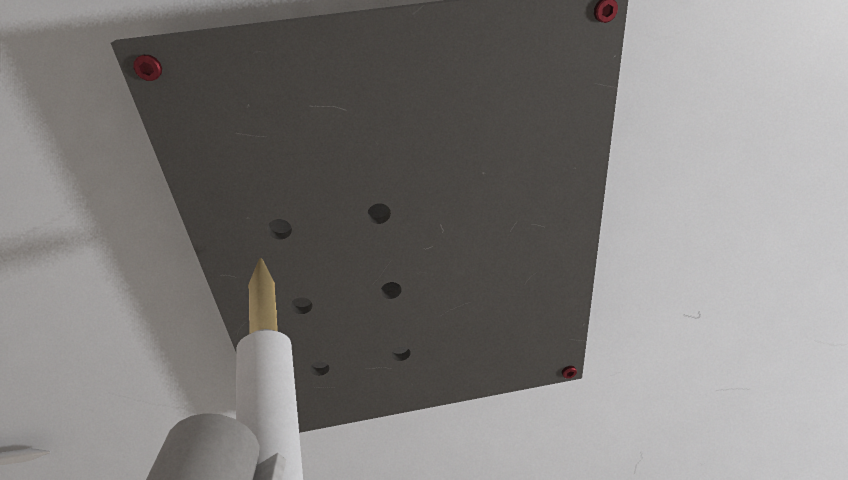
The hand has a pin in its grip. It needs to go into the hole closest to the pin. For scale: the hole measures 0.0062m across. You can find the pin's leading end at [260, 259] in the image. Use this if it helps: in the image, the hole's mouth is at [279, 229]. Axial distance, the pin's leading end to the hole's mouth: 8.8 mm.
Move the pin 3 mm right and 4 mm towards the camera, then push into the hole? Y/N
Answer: No. Swing the pin's tail end 9° left and 8° towards the camera, pivoting on its tip. Then make that move, and guide it straight in.

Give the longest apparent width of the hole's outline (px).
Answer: 25 px

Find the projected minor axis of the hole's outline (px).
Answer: 20 px

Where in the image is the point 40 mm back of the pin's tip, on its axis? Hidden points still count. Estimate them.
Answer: [266, 404]

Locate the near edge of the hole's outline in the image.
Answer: [281, 219]

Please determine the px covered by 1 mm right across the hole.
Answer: 4.0

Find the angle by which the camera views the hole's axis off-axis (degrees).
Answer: 31°

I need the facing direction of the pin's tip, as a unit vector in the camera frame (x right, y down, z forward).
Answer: [-0.26, -0.65, 0.71]

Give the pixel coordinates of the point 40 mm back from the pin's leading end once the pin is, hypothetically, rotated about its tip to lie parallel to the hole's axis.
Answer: [235, 385]

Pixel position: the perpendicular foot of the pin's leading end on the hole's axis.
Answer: [276, 247]

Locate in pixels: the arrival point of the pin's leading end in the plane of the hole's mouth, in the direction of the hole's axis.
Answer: [264, 240]

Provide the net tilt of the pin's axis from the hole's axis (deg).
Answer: 12°

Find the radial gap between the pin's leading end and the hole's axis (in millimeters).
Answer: 5 mm
